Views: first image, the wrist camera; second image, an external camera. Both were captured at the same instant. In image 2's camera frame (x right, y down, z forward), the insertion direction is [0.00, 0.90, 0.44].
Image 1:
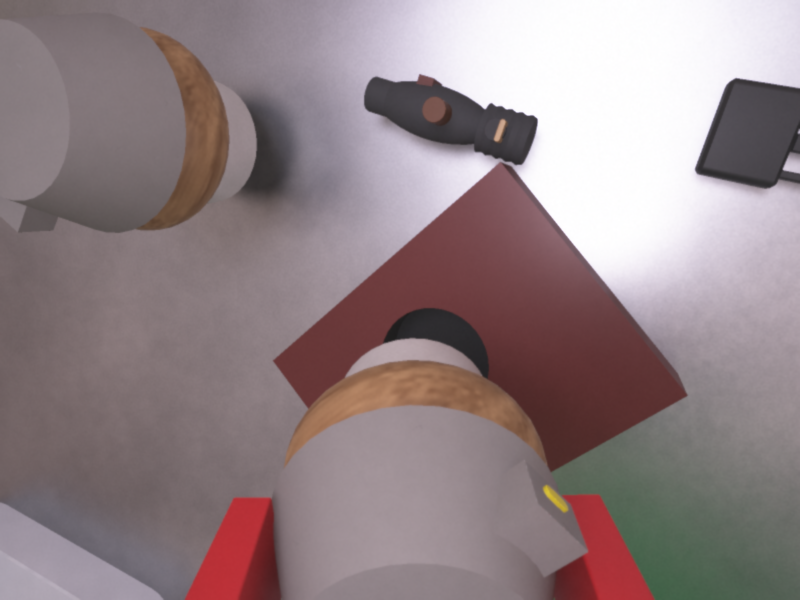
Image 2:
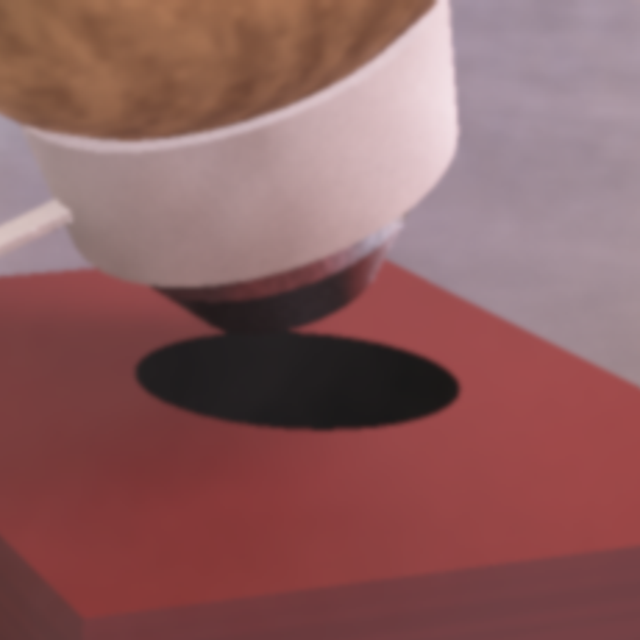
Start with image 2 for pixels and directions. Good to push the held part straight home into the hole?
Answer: Not yet. Tilt the held part's back end 16° right and 17° to the far side, pivoting on its tip. Shift the held part 1.9 mm right and 3.6 mm to the near side. Then guide it straight in.
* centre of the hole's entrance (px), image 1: [433, 363]
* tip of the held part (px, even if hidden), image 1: [413, 379]
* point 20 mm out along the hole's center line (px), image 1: [411, 383]
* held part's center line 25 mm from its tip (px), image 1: [414, 432]
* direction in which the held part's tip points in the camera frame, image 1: [0.01, -0.40, 0.92]
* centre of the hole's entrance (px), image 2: [295, 377]
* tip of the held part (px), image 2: [285, 281]
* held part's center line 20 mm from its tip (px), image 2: [243, 117]
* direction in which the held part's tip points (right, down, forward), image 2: [0.33, 0.73, 0.60]
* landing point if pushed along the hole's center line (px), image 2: [278, 366]
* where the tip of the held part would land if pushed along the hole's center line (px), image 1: [423, 370]
